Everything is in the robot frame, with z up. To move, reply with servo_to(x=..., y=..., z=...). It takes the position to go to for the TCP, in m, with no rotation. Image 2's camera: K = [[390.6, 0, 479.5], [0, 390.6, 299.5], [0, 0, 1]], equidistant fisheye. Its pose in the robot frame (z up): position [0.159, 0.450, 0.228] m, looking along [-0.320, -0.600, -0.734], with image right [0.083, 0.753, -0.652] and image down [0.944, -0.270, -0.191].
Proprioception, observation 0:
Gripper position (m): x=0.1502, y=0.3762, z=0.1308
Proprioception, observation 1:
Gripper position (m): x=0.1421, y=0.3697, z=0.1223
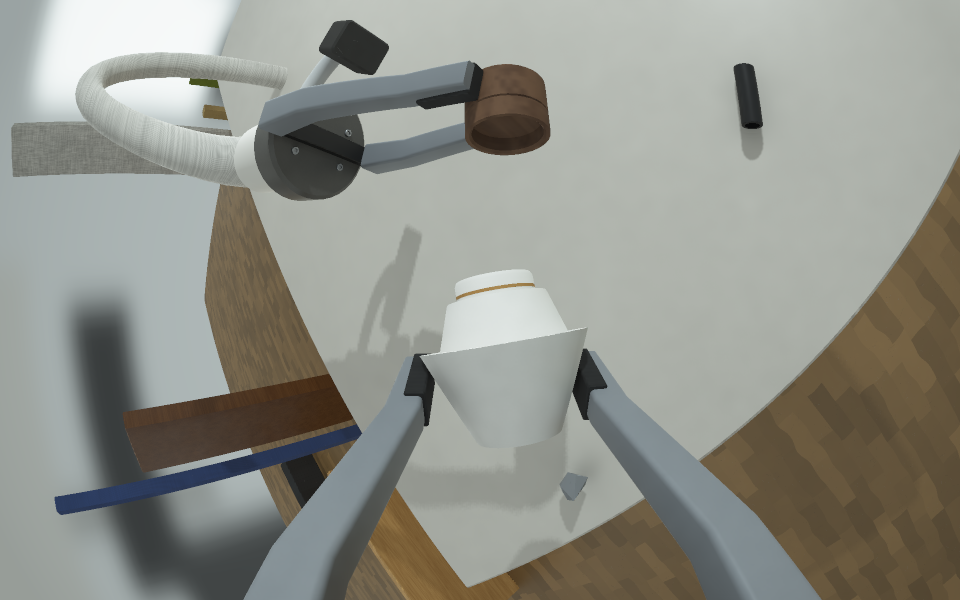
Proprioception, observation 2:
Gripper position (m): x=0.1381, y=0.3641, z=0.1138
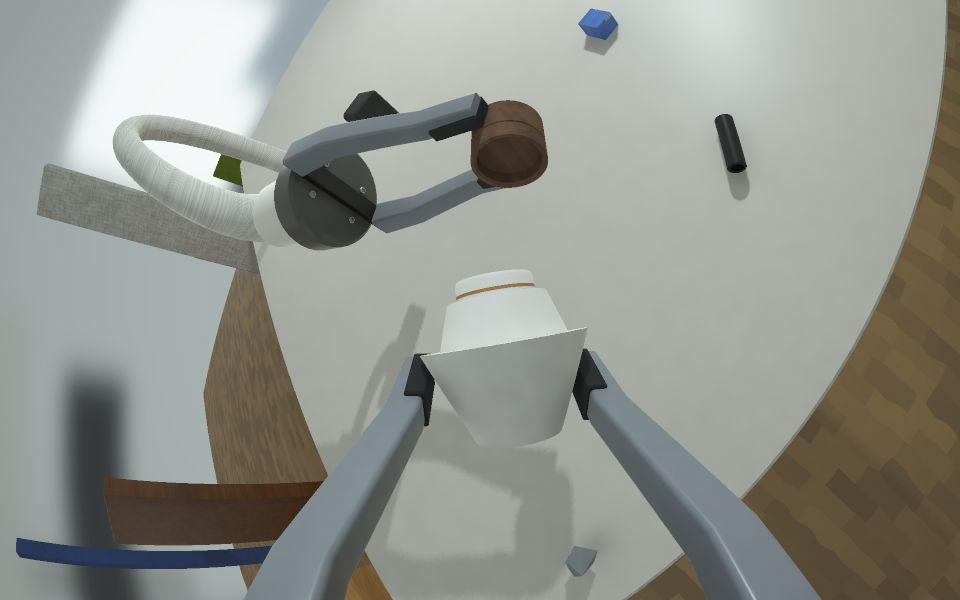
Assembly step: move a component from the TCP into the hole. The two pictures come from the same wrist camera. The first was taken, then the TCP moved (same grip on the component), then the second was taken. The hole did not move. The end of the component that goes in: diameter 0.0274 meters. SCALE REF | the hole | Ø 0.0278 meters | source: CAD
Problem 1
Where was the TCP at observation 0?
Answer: x=0.1502, y=0.3762, z=0.1308
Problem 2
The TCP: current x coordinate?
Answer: 0.1381 m
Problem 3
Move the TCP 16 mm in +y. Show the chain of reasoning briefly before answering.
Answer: Now at x=0.1381, y=0.3641, z=0.1138
Move by x=0.0000, y=0.0160, z=0.0000
x: 0.1381 + 0.0000 = 0.1381
y: 0.3641 + 0.0160 = 0.3801
z: 0.1138 + 0.0000 = 0.1138
=> servo_to(x=0.1381, y=0.3801, z=0.1138)
